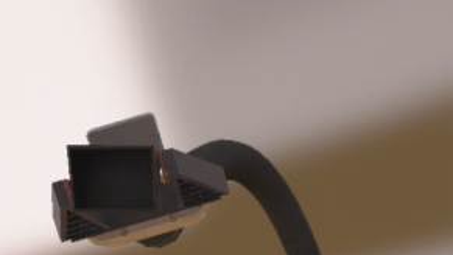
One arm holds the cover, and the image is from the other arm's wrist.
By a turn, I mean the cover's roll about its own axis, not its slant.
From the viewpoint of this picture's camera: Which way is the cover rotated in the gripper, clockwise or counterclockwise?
Clockwise
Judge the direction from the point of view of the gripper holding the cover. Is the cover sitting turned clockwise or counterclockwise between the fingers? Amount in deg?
15.2 degrees counterclockwise
